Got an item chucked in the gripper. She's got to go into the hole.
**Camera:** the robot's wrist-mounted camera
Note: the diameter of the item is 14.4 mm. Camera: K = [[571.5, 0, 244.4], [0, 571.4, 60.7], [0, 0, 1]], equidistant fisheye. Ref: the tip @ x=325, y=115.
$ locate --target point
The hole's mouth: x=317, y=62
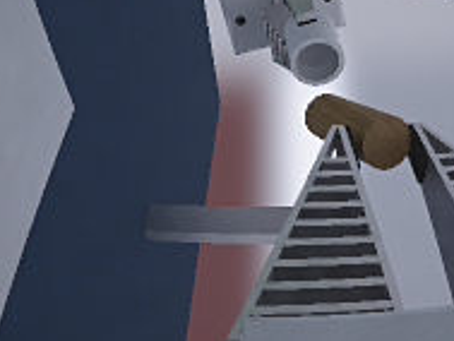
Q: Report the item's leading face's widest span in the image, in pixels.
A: 45 px

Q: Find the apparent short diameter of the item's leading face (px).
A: 40 px

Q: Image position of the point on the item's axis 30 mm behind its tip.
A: x=371, y=135

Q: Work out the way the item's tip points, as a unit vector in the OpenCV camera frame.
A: [-0.28, -0.09, 0.96]

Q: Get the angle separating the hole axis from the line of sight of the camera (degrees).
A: 31°

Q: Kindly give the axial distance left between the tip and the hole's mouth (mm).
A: 22.3 mm

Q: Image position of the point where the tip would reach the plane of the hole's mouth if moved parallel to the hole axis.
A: x=317, y=78

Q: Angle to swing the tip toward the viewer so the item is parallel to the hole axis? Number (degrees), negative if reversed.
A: 19

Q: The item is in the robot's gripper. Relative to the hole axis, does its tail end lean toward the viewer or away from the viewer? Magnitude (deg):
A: Toward, 19°

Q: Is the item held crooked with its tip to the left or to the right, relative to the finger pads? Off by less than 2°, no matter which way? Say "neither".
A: Left

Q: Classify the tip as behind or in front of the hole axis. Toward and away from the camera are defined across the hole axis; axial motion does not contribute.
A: Behind

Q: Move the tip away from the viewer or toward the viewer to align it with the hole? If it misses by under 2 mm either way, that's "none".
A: Toward

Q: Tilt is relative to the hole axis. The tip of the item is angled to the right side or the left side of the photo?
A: It is angled to the left side.

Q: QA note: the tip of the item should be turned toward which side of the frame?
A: Right
